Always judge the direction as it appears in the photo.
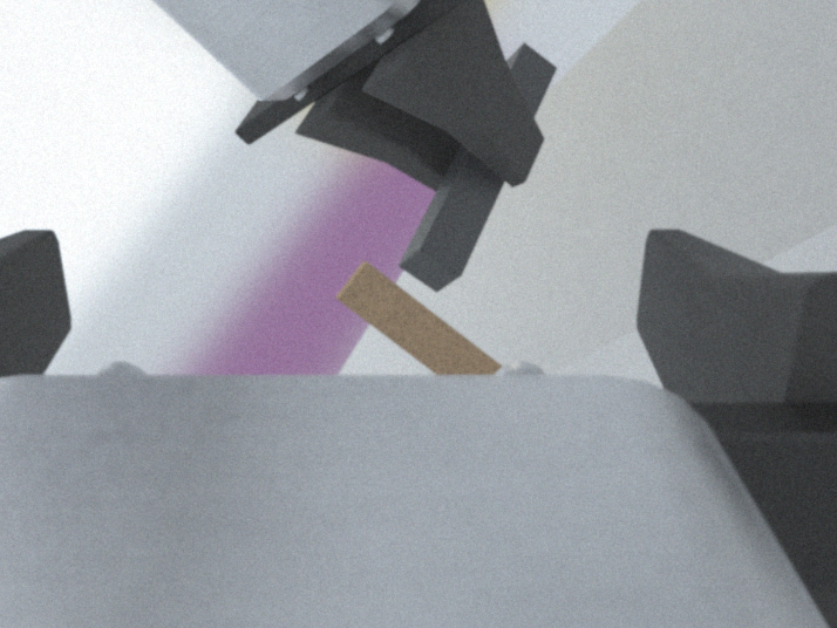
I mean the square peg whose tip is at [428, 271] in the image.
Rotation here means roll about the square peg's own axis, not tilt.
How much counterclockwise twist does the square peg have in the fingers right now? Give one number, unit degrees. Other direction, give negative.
13
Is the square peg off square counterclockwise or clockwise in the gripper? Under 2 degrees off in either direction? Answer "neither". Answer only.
Counterclockwise
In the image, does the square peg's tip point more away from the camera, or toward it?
Toward
